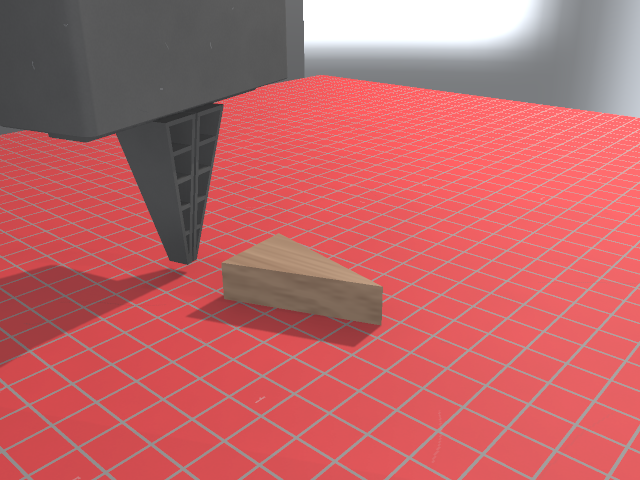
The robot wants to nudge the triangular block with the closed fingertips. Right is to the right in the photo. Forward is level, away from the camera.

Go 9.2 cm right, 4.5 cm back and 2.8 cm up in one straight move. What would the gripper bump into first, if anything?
The triangular block
